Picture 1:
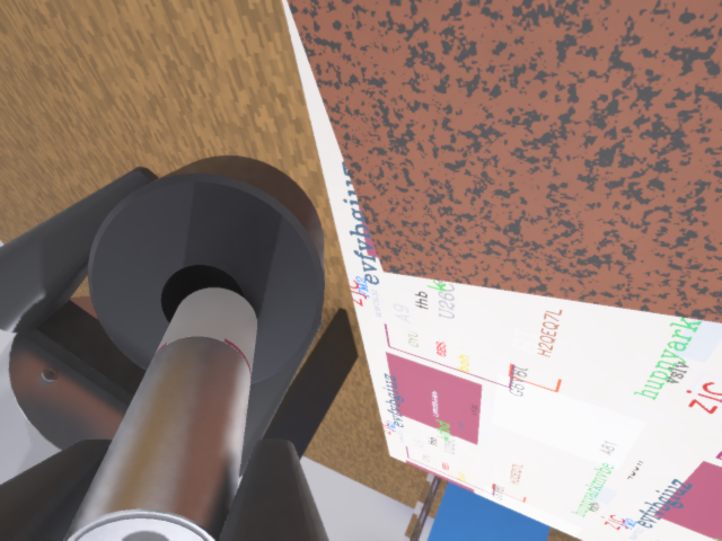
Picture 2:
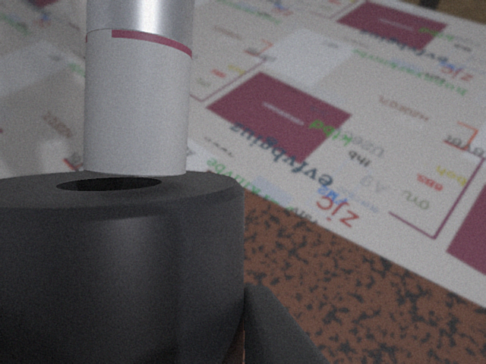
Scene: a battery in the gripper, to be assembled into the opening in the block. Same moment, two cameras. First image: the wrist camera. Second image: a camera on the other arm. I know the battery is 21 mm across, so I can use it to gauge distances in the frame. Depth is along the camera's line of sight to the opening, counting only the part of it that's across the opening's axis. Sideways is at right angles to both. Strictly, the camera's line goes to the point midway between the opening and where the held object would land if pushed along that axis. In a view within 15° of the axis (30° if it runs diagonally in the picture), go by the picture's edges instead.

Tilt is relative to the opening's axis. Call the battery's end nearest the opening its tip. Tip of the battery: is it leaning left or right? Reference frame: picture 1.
Left.

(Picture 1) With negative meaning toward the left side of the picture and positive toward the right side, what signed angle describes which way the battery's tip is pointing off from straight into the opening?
-4°

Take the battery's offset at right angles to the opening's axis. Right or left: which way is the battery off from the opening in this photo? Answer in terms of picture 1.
It's off to the right.

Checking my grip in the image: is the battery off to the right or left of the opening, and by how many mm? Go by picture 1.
Right, 5.4 mm

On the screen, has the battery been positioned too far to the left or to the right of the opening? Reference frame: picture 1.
It has been positioned too far to the right.

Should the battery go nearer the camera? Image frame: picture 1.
Yes
